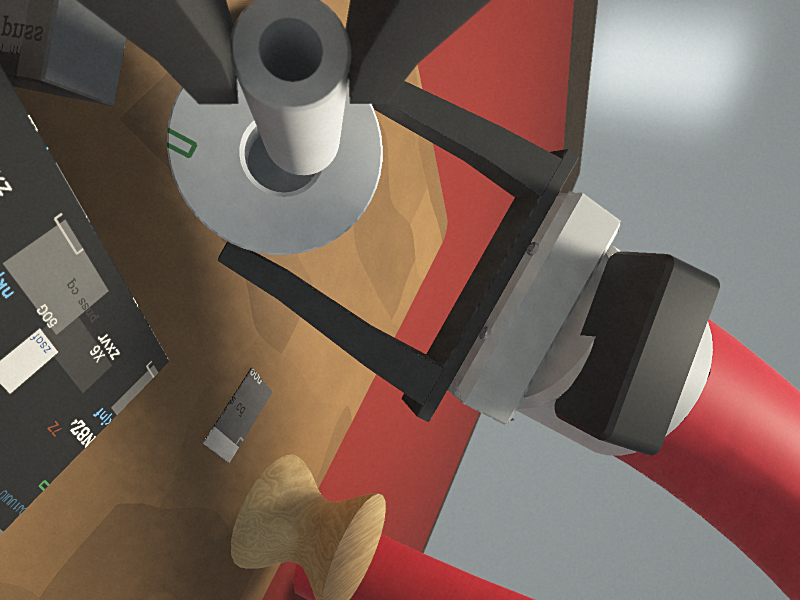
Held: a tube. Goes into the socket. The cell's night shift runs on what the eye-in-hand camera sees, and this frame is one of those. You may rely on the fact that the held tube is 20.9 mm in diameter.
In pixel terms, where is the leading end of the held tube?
(301, 137)
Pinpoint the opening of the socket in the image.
(282, 154)
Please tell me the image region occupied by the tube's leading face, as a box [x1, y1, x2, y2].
[263, 100, 339, 174]
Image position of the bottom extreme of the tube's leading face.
(302, 175)
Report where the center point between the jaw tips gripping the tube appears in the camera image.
(292, 64)
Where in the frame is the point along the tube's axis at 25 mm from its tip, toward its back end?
(298, 111)
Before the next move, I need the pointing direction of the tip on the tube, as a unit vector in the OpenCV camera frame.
[-0.14, -0.03, 0.99]
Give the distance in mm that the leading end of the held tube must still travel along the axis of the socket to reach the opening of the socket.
Can't tell exactly from nearly end-on: roughly 0 to 18 mm. A side view would help.
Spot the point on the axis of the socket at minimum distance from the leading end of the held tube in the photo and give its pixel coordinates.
(283, 149)
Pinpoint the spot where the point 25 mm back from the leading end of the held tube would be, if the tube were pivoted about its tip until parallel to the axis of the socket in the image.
(306, 121)
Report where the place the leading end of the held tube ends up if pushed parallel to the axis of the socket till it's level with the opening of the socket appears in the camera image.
(300, 143)
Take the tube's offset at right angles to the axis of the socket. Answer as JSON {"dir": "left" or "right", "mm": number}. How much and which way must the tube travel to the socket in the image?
{"dir": "left", "mm": 5.2}
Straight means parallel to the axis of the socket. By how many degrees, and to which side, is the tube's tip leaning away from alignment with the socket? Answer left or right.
4 degrees, right
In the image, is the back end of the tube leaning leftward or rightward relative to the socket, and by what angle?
Leftward, 4°
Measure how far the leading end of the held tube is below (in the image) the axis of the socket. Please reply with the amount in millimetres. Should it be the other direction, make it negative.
-3.3
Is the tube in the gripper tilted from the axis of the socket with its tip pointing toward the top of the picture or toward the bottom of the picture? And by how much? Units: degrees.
6° down
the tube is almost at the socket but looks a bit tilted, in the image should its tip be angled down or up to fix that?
its tip should be angled up.
